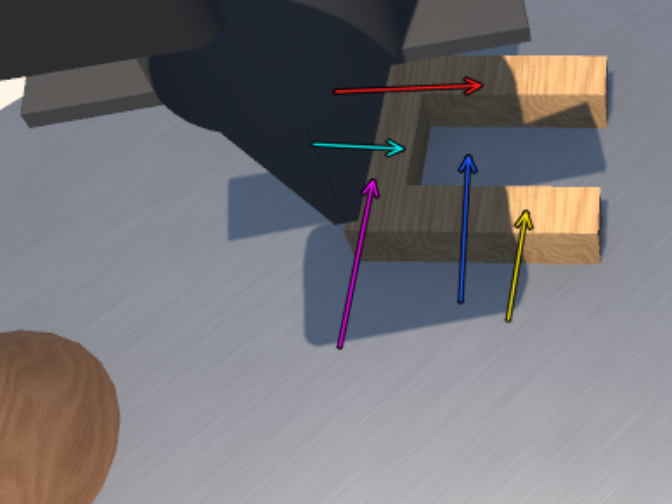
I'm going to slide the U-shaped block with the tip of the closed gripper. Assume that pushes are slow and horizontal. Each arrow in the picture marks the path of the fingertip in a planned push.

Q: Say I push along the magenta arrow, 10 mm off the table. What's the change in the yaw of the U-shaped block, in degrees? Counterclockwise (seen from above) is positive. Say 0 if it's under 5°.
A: -21
